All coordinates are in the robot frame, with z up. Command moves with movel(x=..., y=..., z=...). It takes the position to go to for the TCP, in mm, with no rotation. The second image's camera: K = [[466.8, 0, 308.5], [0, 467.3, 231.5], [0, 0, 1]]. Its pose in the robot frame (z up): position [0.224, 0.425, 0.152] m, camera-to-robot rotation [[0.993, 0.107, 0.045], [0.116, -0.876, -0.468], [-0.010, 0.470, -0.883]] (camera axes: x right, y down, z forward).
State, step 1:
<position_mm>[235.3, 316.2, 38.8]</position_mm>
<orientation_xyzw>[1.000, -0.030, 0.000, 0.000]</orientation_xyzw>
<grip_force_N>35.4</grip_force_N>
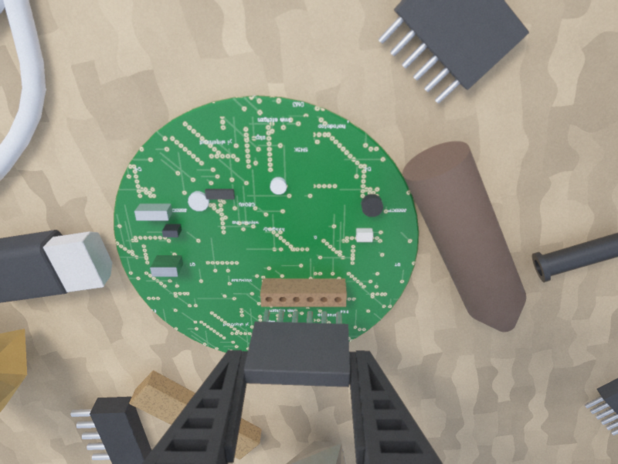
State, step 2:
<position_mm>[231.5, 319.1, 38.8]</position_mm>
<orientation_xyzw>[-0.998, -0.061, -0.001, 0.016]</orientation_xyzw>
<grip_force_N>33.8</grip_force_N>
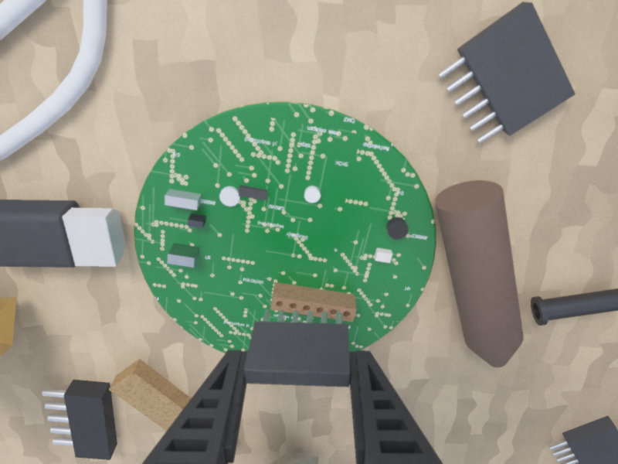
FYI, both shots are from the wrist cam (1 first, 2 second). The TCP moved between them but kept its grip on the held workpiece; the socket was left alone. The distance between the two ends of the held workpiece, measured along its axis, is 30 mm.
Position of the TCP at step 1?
[235.3, 316.2, 38.8]

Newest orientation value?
[-0.998, -0.061, -0.001, 0.016]
